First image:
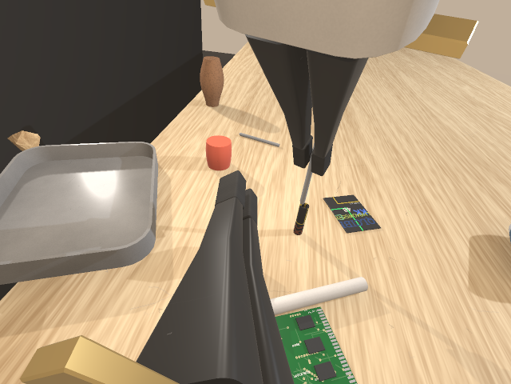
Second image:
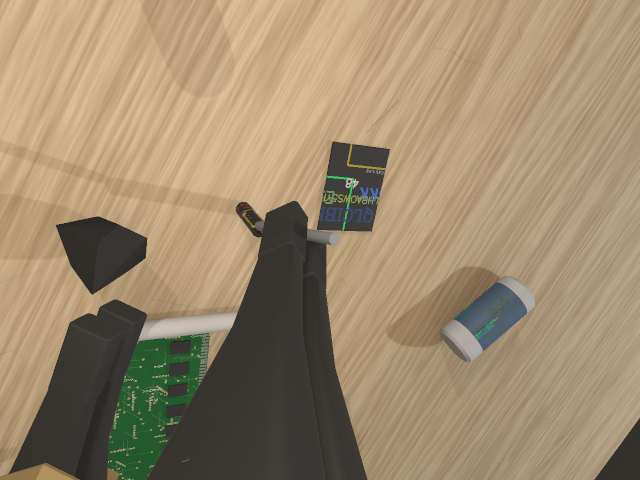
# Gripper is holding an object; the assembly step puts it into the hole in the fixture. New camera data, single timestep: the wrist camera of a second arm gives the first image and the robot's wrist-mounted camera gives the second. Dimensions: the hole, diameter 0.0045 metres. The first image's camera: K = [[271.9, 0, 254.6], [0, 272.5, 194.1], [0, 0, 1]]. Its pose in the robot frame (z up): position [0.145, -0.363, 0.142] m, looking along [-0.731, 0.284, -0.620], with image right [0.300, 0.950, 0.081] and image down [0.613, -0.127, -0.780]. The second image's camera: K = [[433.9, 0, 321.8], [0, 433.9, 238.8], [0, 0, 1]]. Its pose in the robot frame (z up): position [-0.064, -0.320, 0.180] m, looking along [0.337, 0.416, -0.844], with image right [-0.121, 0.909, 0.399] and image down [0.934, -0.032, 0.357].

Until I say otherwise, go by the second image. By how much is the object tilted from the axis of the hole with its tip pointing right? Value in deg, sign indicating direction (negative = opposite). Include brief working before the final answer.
Tip at [257, 225]
50 mm back along its center line: [319, 236]
If it were straight, that would be at [296, 272]
The difference has a component of 27.0 px right
At about 2.68 px/mm, that's 27.0 / 2.68 = 10.1 mm
Its back end leans asin(10.1 / 50) = 12° that way, so its tip points left
Answer: -12
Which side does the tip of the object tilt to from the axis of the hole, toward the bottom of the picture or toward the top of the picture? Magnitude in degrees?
Down, 13 degrees
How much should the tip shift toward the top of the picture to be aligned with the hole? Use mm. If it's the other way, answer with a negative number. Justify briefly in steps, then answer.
Tip at [257, 225], hole at [259, 229]
Gap along the axis ≈ 0.5 mm
Pushed straight in, it lands at [256, 225]
Its miss has a component of 4.5 px toward the top of the picture
Scale that way ≈ 2.07 px/mm
Offset = 4.5 / 2.07 = 2.2 mm
Answer: -2.2
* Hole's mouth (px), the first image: [304, 205]
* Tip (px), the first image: [301, 203]
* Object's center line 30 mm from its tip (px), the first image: [310, 168]
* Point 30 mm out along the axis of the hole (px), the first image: [312, 174]
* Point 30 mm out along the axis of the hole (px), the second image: [281, 255]
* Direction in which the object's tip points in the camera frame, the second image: [-0.57, -0.10, 0.82]
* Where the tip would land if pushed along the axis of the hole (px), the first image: [301, 204]
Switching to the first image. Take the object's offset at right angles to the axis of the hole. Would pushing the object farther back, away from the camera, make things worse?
Yes
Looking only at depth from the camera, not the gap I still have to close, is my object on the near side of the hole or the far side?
It's on the far side.
